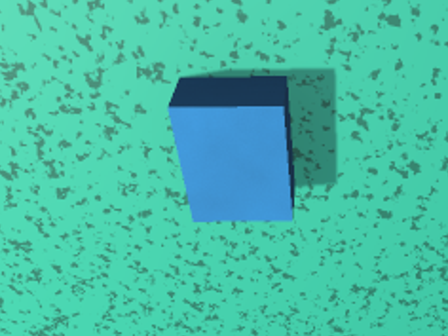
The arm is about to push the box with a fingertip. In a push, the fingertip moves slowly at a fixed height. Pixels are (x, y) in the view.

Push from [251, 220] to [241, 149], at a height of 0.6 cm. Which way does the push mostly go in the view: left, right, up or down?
up

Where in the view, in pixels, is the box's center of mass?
[238, 151]

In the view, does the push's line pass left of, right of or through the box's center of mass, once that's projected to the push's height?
Through it

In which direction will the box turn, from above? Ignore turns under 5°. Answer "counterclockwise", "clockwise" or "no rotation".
no rotation
